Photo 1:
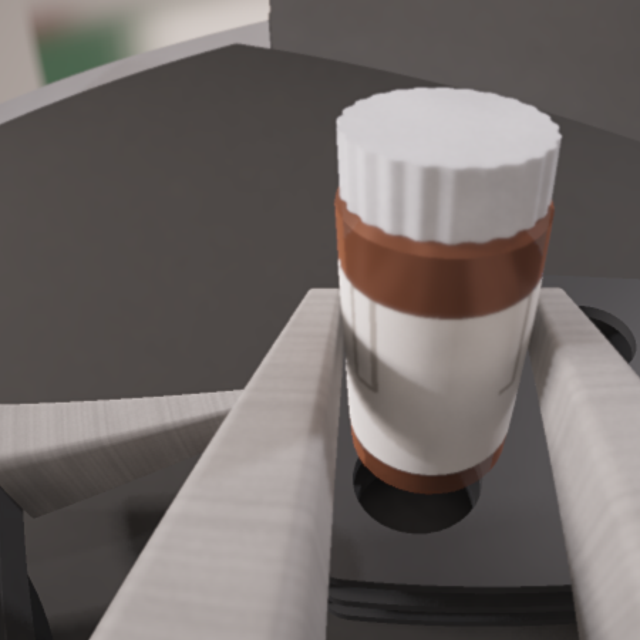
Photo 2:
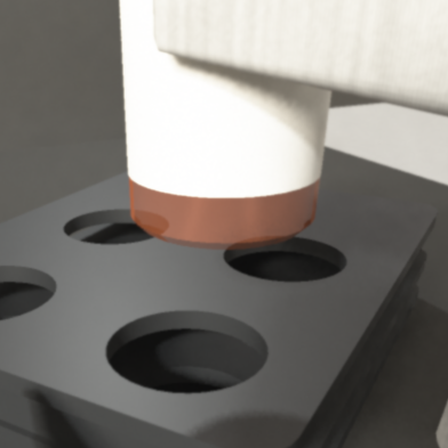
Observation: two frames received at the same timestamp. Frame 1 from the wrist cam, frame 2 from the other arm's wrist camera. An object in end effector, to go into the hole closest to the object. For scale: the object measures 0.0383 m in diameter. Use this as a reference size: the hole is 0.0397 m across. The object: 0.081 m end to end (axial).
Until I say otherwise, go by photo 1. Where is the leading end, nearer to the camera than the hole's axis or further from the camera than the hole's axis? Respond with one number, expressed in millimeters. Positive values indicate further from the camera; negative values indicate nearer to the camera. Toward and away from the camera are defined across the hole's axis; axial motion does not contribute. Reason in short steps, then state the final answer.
Photo 1: leading end at (428, 433), hole at (417, 477)
Photo 2: leading end at (221, 219), hole at (186, 347)
Let g be the gap along the axis, d the offset away from photo 1's camera, and s the offset to the right in photo 1
s ≈ 2.0 mm
In photo 1 it looks 11.2 mm out along the axis: 0.54 g + 0.84 d - 0.01 s = 11.2
In photo 2 it looks 27.0 mm out along the axis: 0.86 g + 0.25 d + 0.44 s = 27.0
Solving: g = 32.6 mm, d = -7.6 mm
Final answer: -7.6
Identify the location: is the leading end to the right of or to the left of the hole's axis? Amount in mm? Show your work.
Leading end at (428, 433), hole at (417, 477)
Gap along the axis ≈ 32.4 mm
Pushed straight in, it lands at (422, 497)
Its miss has a component of 6.8 px to the right
Scale that way ≈ 3.33 px/mm
Offset = 6.8 / 3.33 = 2.0 mm
Final answer: Right, 2.0 mm
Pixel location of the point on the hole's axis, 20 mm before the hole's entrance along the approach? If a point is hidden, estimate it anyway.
(420, 439)
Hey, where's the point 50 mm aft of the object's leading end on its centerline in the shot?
(440, 274)
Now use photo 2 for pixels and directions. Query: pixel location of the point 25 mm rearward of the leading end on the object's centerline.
(226, 89)
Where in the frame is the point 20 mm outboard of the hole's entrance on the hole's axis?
(186, 271)
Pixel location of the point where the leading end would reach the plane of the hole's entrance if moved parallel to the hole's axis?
(216, 351)
